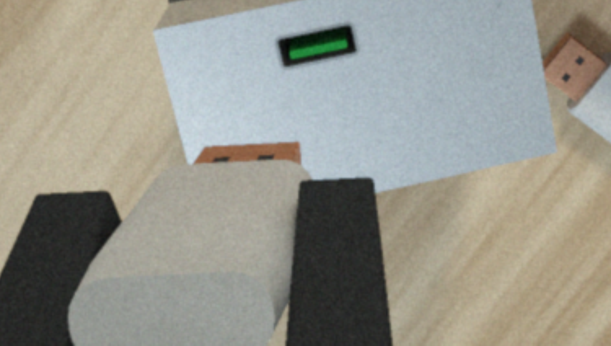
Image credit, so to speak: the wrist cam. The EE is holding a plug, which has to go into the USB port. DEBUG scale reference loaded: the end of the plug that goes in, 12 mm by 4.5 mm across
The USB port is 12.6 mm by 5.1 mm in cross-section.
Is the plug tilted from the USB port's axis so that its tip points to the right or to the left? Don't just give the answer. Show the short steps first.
Tip at [253, 160]
30 mm back along its center line: [197, 269]
If it were straight, that would be at [228, 292]
The difference has a component of 33.3 px to the left
At about 10.78 px/mm, that's 33.3 / 10.78 = 3.1 mm
Its tail end leans asin(3.1 / 30) = 6° that way, so its tip points to the right
Answer: right
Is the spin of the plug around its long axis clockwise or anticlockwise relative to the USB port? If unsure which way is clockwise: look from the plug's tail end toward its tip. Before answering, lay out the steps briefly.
Across its tip, its midline runs from [205, 162] to [301, 158]
Matched to the USB port, that would run from [206, 169] to [300, 151]
So it's rolled about 8° clockwise
Answer: clockwise
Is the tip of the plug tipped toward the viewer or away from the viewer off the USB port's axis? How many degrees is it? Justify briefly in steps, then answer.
Tip at [253, 160]
30 mm back along its center line: [197, 269]
If it were straight, that would be at [228, 292]
The difference has a component of 19.2 px toward the viewer
At about 9.65 px/mm, that's 19.2 / 9.65 = 2.0 mm
Its tail end leans asin(2.0 / 30) = 4° that way, so its tip points away from the viewer
Answer: 4° away
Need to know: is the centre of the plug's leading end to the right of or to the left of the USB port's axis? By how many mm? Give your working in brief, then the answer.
Tip at [253, 160], USB port at [317, 45]
Gap along the axis ≈ 43.7 mm
Pushed straight in, it lands at [274, 51]
Its miss has a component of 42.1 px to the left
Scale that way ≈ 6.02 px/mm
Offset = 42.1 / 6.02 = 7.0 mm
Answer: 7.0 mm left
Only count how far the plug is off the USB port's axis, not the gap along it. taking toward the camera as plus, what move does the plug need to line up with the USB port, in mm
+1.8 mm
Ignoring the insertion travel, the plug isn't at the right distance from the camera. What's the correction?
Bring it closer to the camera.
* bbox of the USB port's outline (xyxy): [277, 24, 357, 67]
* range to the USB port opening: 16.8 cm
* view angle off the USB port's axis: 18°
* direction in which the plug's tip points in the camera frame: [-0.02, -0.13, 0.99]
